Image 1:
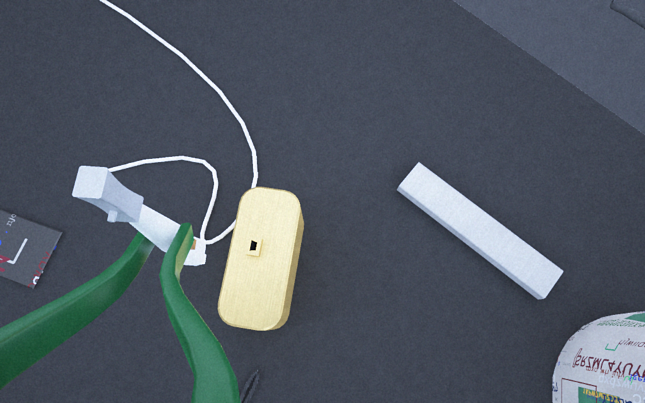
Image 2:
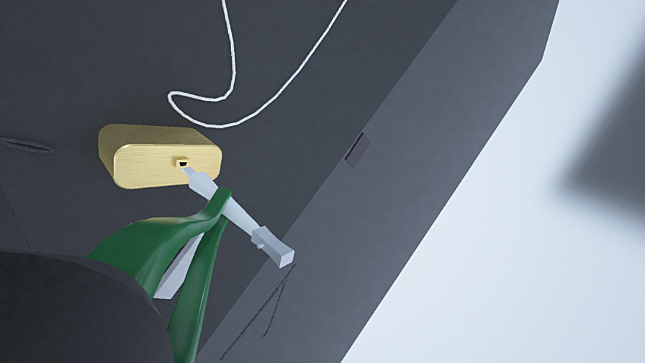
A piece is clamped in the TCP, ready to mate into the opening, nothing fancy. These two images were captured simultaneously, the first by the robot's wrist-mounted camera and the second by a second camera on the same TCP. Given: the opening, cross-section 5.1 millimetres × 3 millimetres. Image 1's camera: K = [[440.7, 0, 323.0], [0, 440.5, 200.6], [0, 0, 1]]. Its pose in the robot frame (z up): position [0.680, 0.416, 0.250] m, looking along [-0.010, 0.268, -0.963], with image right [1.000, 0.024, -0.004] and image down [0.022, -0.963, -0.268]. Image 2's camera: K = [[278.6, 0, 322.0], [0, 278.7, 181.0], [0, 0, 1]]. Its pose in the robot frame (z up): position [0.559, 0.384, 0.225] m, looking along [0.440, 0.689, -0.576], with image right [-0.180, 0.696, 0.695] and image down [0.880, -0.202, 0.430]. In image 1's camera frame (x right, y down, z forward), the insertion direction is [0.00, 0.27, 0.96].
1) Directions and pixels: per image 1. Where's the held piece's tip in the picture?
[202, 259]
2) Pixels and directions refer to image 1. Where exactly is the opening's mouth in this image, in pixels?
[253, 245]
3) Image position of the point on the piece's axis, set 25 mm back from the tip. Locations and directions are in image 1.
[182, 245]
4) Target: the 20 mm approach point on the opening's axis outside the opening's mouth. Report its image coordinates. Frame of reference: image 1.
[245, 237]
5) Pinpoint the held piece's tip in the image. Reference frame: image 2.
[185, 169]
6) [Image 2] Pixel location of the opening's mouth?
[183, 164]
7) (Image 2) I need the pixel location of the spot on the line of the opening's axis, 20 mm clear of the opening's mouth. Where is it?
[196, 176]
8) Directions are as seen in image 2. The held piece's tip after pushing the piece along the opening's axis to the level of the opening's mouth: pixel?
[163, 147]
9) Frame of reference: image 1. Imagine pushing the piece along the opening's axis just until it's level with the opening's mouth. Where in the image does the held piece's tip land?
[222, 269]
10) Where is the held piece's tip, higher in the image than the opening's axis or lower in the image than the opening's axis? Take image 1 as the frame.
Lower
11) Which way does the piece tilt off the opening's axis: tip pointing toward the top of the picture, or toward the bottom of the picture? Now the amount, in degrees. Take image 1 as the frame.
2° down
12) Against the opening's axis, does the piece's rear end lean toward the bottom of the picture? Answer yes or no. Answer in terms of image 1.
No
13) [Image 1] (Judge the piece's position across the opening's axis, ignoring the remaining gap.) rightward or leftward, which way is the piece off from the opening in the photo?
leftward
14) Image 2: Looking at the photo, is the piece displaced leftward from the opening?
Yes
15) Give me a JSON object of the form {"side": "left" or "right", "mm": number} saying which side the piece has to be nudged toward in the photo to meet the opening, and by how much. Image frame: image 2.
{"side": "right", "mm": 7.5}
